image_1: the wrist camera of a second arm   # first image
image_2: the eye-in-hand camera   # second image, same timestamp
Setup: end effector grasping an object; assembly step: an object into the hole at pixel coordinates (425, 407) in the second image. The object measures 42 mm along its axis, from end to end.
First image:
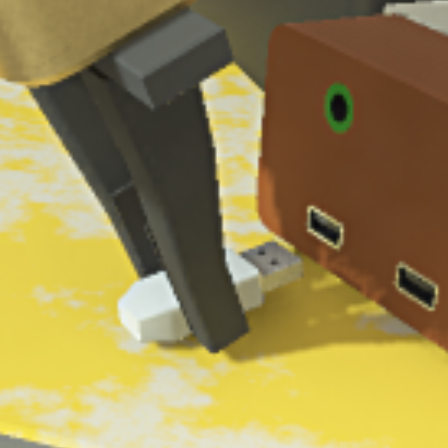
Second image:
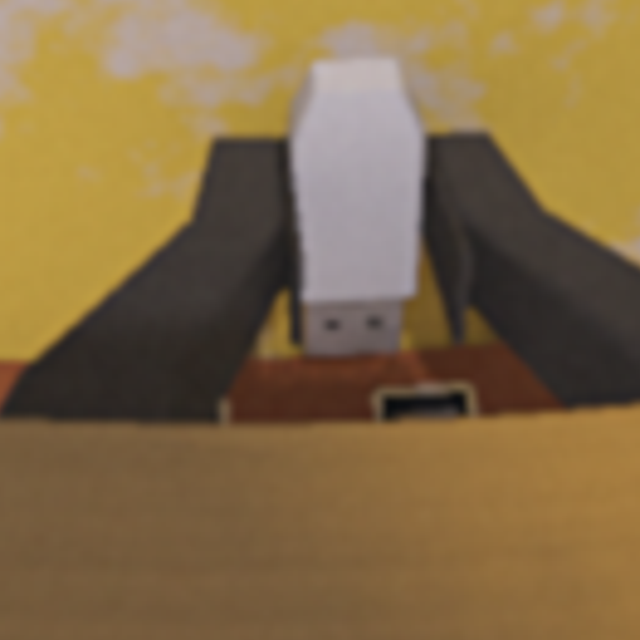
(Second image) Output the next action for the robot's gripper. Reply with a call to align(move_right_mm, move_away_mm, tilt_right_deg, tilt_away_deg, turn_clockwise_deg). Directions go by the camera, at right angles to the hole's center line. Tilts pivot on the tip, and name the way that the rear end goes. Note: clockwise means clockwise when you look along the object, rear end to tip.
align(10.6, 1.7, 1, -9, 0)
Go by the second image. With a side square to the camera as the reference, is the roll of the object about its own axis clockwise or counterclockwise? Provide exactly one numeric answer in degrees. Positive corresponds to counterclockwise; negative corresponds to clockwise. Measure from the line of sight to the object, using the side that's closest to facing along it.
4.8
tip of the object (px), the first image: [288, 257]
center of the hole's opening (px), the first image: [324, 227]
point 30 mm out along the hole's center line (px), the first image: [221, 248]
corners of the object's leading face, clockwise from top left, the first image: [273, 238], [303, 259], [304, 277], [274, 256]
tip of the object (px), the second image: [351, 341]
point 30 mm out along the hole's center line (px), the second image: [440, 284]
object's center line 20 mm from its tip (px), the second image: [354, 227]
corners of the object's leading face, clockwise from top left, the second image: [304, 331], [396, 326], [399, 352], [305, 356]
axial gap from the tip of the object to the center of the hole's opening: 18.5 mm
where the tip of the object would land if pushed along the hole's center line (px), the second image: [349, 412]
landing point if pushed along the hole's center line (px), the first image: [351, 244]
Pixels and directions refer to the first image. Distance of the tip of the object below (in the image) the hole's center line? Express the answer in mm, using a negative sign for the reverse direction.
5.2
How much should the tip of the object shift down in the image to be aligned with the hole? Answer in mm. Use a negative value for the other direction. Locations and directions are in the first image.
-5.2
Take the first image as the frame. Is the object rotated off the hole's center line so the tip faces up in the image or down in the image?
up
